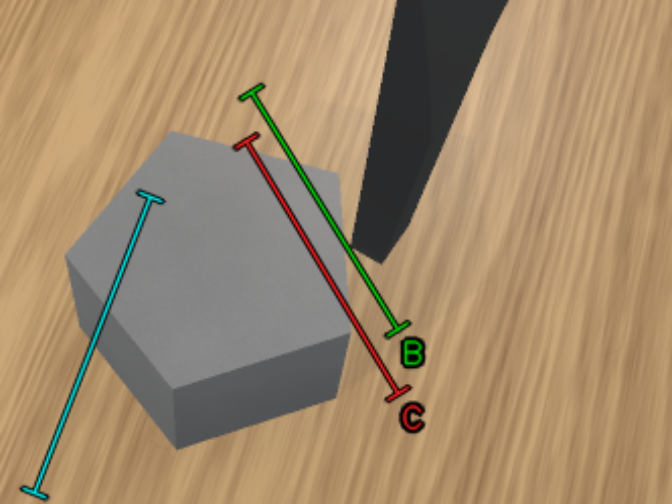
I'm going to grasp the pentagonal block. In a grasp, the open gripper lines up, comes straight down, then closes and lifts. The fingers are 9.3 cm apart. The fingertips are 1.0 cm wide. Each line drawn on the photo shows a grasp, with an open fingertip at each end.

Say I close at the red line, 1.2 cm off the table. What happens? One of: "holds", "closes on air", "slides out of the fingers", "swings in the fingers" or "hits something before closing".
slides out of the fingers
